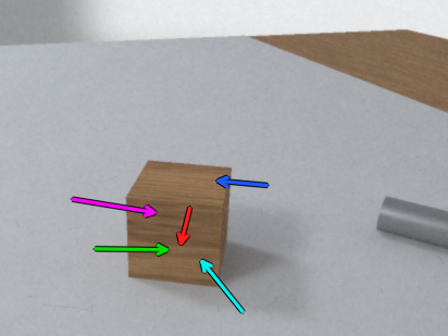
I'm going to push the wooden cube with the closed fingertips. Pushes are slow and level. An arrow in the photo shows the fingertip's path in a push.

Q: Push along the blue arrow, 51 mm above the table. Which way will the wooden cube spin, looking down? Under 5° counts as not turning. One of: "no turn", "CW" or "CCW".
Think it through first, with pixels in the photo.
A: The push goes from (266, 185) to (218, 180).
In the photo, it goes mostly left.
The center of mass is at (181, 221). Projected to the push's height, it's at (182, 190).
The push's line passes above the center of mass.
Pushing left, above the center of mass, turns it counterclockwise.
Answer: CCW
